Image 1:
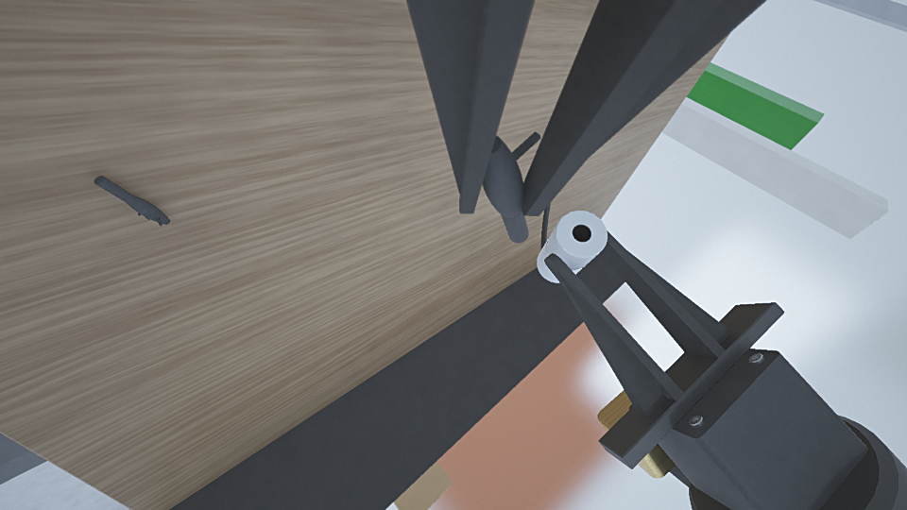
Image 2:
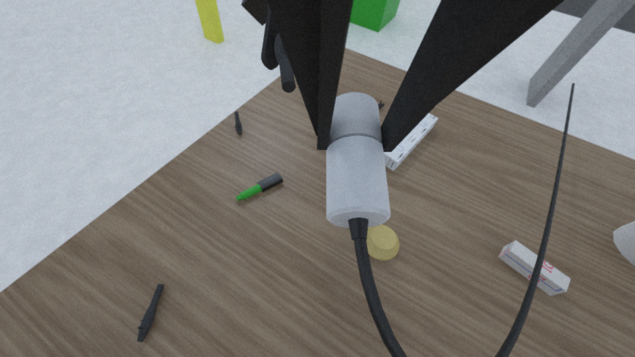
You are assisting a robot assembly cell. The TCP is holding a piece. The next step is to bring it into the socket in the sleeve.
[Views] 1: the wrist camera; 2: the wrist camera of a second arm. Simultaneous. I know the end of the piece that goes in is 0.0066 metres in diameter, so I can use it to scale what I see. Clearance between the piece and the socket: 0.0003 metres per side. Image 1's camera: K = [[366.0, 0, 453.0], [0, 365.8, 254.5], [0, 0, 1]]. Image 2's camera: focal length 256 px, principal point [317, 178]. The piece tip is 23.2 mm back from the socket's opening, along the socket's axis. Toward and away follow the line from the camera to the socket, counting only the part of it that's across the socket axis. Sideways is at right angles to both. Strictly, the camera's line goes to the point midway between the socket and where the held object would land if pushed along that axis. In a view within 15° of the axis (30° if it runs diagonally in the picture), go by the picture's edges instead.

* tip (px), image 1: [518, 234]
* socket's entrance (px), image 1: [581, 233]
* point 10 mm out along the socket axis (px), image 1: [589, 223]
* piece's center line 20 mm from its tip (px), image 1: [510, 208]
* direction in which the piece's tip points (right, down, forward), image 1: [0.28, 0.32, 0.91]
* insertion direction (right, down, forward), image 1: [0.04, 0.30, 0.95]
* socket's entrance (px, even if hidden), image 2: [352, 110]
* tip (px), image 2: [288, 87]
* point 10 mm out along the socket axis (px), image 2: [351, 91]
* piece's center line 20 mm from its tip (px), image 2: [285, 64]
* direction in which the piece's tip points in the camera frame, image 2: [0.15, 0.80, -0.58]
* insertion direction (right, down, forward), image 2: [-0.02, 0.90, -0.44]
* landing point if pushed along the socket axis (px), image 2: [285, 126]
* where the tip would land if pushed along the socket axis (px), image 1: [511, 254]
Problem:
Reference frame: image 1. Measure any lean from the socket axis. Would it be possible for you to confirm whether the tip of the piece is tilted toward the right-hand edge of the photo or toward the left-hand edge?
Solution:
It is tilted toward the right-hand edge.
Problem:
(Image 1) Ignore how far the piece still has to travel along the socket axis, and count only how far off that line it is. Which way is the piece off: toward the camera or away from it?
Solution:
Toward the camera, 23.0 mm.
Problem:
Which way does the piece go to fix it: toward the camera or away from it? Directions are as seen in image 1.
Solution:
Away from the camera, 23.0 mm.
